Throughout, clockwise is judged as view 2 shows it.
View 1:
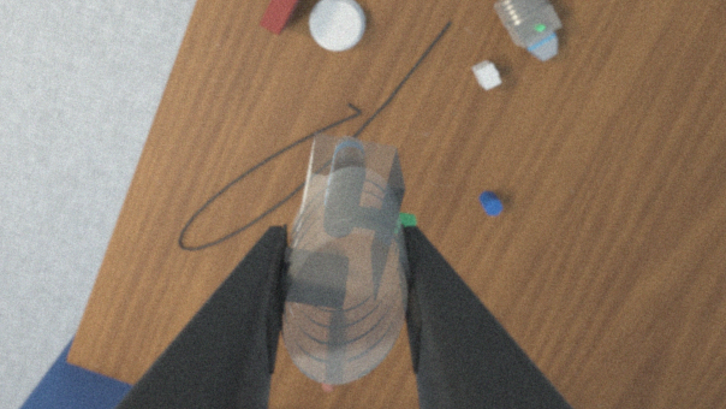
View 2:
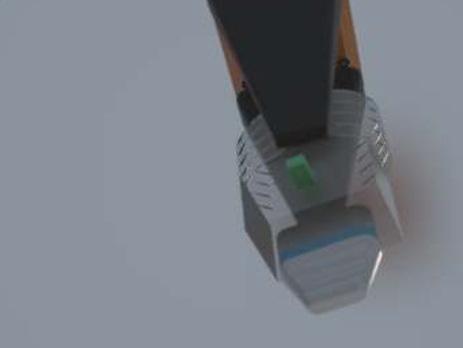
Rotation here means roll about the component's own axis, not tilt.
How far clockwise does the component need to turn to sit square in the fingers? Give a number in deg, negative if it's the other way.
11
